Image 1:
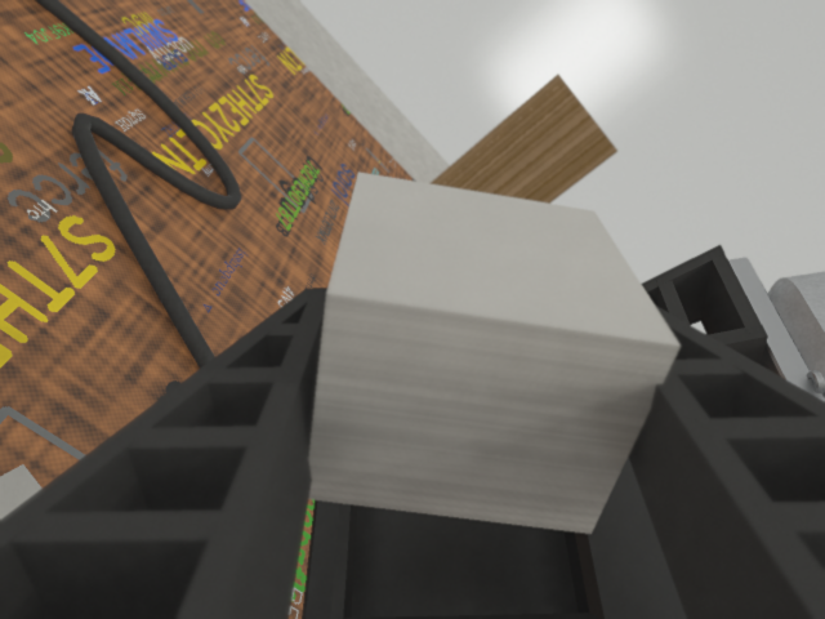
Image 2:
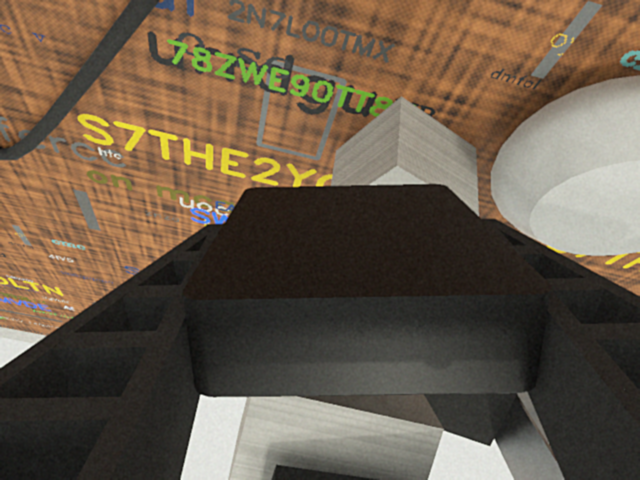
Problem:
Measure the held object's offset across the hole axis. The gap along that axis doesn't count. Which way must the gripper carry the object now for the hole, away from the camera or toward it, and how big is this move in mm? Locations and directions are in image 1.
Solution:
Toward the camera, 2.6 mm.
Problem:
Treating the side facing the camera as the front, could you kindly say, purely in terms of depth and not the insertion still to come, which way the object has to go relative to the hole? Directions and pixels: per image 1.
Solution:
Toward the front
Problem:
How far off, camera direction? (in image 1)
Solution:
2.6 mm too far from the camera.
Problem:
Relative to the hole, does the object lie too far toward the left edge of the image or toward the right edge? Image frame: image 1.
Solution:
It lies too far toward the left edge.
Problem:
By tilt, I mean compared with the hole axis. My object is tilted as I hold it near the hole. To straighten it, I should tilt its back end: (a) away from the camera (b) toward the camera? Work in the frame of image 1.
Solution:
b
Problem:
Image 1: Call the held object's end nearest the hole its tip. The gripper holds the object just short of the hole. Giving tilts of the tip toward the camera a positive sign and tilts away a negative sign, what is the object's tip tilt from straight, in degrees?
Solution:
+17°
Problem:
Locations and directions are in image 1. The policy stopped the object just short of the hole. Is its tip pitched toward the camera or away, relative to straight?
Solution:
Its tip is pitched toward the camera.
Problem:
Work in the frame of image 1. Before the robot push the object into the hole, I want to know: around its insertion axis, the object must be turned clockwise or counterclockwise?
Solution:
Counterclockwise
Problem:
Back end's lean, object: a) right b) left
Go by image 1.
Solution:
a
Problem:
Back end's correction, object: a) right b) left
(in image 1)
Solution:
b
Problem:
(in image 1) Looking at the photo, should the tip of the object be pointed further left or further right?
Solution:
It should be pointed further right.
